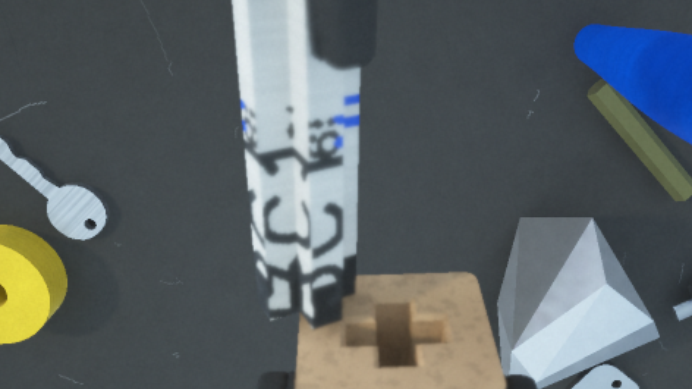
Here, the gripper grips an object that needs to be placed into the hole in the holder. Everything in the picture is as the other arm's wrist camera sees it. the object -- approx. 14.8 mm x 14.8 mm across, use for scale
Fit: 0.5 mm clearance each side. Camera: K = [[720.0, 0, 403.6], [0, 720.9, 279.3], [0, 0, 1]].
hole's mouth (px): [395, 329]
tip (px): [307, 300]
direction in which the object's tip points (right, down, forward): [-0.06, 0.80, 0.60]
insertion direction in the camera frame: [-0.02, 0.81, 0.58]
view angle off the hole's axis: 50.4°
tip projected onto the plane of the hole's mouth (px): [308, 309]

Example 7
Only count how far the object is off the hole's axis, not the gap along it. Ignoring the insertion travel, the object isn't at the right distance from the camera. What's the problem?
It's too far from the camera.

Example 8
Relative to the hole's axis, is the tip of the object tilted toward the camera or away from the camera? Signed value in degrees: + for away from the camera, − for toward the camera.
1.5

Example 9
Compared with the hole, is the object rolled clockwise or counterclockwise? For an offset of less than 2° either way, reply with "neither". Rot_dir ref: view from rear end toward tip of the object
counterclockwise

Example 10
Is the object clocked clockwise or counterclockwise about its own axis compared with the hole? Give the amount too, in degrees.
26.7° counterclockwise

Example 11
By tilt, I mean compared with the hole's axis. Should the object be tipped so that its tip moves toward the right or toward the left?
Its tip should move toward the right.

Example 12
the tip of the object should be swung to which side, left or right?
right

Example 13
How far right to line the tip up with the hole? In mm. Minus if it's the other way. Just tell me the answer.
14

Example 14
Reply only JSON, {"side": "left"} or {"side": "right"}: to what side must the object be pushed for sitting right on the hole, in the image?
{"side": "right"}
